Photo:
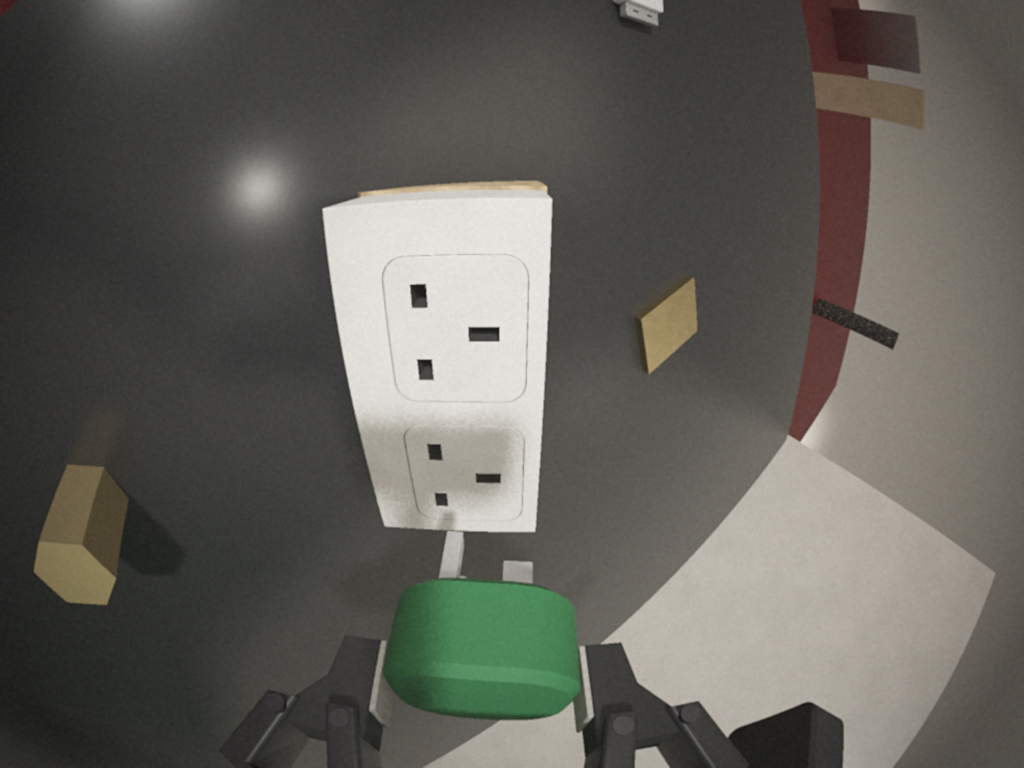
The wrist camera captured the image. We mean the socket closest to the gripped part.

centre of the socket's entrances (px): (466, 477)
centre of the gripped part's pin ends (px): (491, 562)
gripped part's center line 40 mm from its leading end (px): (480, 695)
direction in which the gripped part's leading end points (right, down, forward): [0.03, -0.51, 0.86]
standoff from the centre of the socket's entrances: 32.5 mm
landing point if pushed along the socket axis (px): (495, 485)
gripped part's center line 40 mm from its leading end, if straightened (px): (485, 695)
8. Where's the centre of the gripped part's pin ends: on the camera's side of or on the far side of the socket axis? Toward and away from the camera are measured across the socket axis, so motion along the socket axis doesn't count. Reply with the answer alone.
far side
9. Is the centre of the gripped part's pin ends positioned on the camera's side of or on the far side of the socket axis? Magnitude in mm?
far side, 2.3 mm
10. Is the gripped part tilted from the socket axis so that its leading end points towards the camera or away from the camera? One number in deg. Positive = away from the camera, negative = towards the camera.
-1
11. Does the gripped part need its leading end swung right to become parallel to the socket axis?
no
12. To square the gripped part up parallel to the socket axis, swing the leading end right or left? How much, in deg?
left, 2°
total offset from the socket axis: 10.3 mm
